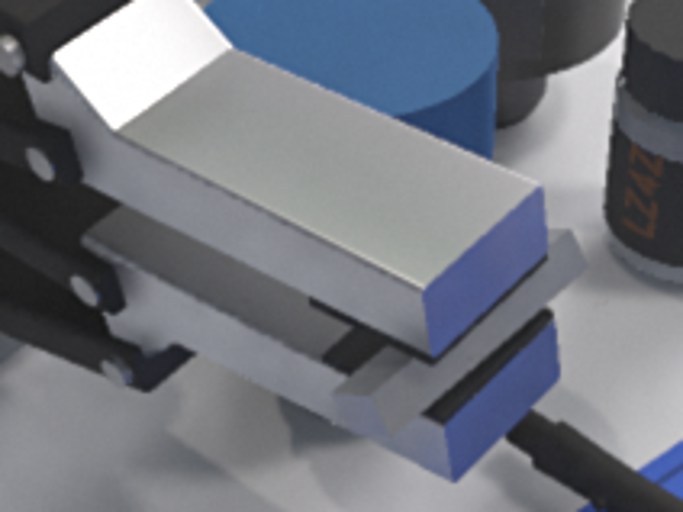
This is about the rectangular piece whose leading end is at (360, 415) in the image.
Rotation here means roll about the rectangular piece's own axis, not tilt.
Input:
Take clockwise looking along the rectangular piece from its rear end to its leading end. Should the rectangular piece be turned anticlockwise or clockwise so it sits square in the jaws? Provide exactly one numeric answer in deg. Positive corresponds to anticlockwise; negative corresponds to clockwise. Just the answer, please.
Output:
27.8

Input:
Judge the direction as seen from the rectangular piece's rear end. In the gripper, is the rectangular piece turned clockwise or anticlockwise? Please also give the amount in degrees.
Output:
27.8° clockwise

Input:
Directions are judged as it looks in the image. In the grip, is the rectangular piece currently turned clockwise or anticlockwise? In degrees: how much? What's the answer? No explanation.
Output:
27.8° anticlockwise

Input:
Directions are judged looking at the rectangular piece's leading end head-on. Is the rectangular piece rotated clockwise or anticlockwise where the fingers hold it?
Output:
Anticlockwise
